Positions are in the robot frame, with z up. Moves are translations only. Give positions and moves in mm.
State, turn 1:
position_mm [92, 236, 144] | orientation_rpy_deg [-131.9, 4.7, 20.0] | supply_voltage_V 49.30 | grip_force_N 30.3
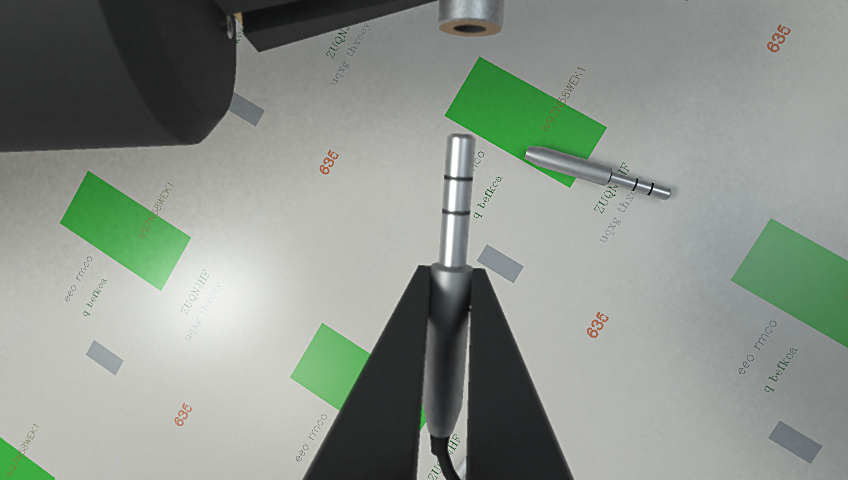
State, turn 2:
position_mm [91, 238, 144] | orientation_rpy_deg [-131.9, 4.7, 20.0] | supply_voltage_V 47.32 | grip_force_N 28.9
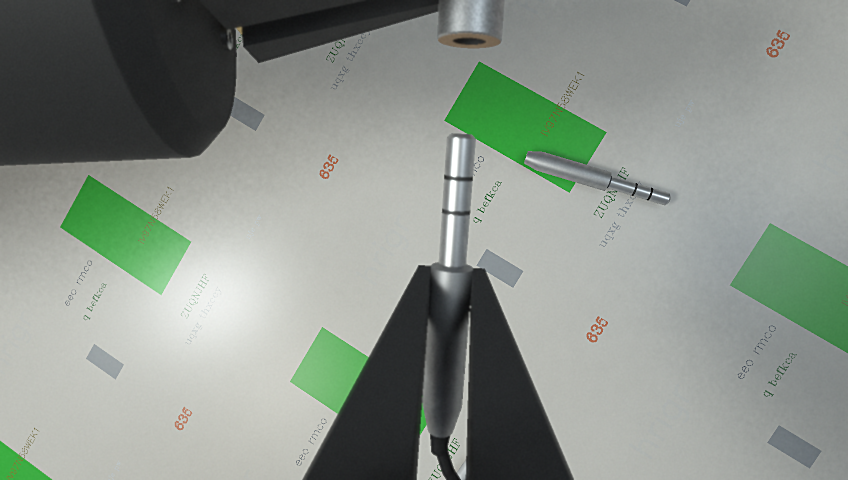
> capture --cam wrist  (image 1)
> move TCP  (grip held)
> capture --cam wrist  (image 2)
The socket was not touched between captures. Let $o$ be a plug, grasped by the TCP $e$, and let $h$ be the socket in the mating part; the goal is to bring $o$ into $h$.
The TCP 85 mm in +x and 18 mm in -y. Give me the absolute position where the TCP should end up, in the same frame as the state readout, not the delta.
[176, 220, 144]
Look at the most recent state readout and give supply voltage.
47.32 V
